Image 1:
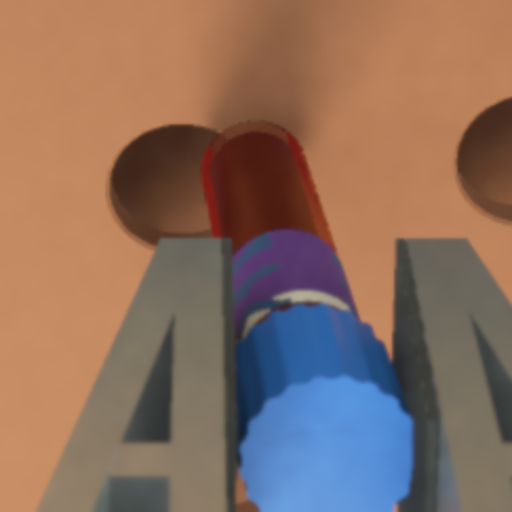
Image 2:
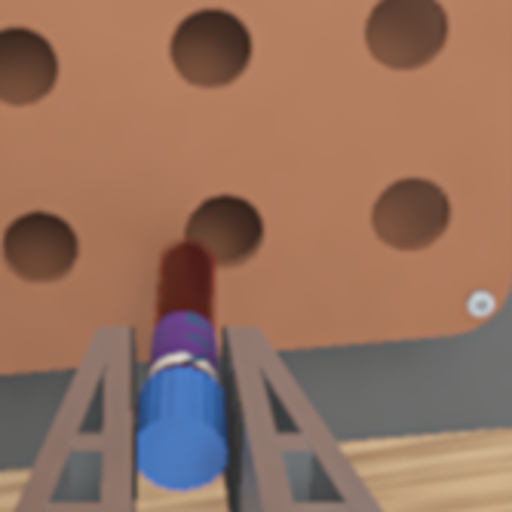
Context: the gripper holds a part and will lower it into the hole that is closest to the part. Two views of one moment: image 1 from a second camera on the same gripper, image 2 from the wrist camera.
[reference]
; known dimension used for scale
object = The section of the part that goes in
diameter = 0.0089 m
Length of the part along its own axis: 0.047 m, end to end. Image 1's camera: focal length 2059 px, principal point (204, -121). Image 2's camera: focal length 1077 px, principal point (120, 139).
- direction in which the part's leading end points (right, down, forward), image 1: [-0.08, -0.25, 0.97]
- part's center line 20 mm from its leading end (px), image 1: (279, 269)
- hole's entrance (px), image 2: (224, 232)
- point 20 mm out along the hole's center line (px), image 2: (237, 282)
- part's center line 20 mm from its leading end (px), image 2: (184, 328)
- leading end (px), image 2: (187, 259)
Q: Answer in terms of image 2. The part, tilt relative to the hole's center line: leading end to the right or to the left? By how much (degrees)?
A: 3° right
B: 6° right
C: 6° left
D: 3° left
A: B
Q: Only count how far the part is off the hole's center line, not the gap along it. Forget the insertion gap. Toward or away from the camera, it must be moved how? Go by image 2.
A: Toward the camera
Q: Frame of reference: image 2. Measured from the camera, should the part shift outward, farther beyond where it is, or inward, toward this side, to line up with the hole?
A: Inward
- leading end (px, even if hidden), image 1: (252, 166)
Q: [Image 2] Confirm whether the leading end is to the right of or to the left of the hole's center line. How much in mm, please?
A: 7 mm left
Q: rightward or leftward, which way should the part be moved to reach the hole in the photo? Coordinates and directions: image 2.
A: rightward
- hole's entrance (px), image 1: (181, 189)
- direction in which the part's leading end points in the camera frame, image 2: [0.08, -0.39, 0.92]
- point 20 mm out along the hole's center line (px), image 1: (179, 324)
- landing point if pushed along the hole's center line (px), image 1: (252, 152)
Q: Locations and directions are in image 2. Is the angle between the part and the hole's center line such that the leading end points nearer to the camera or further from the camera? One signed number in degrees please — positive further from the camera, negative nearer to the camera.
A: -6
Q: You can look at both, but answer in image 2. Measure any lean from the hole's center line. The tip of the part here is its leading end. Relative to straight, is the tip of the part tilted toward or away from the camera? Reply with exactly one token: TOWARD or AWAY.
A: TOWARD
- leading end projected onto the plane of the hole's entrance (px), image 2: (186, 253)
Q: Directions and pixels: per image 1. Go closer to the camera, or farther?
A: Farther.
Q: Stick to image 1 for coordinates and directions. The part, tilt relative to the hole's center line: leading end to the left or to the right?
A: left
